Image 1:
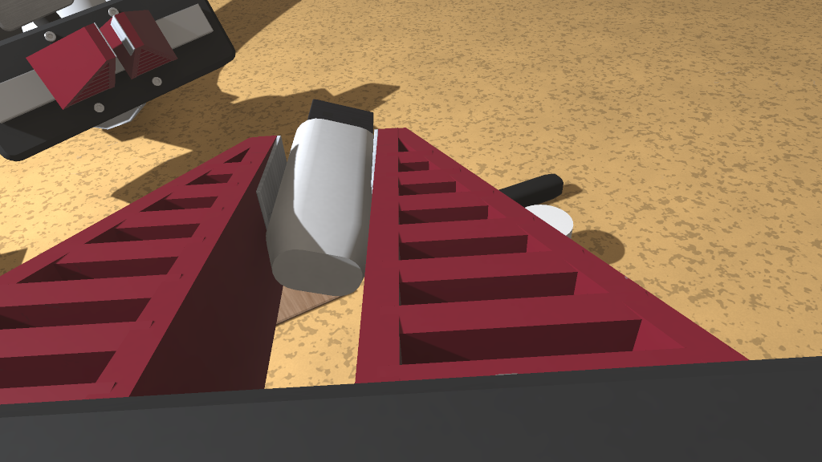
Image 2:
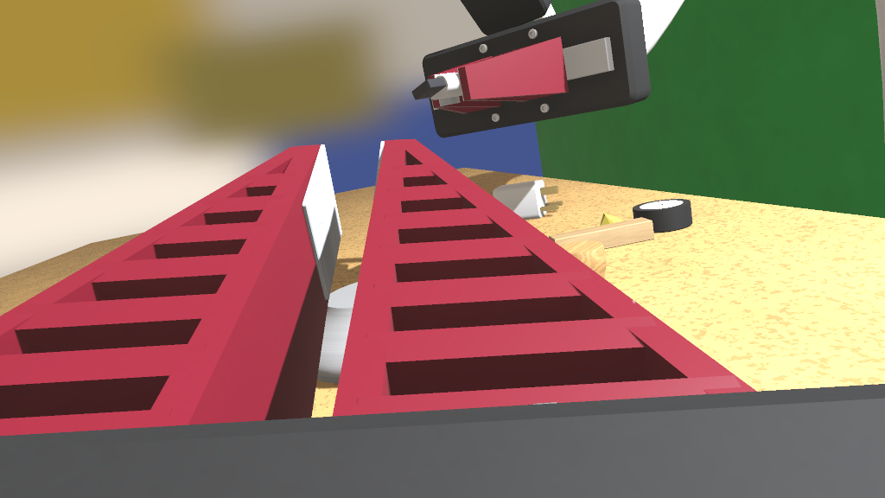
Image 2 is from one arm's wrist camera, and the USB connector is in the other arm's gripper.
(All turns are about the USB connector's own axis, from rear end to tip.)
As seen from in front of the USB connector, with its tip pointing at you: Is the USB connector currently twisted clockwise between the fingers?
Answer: No
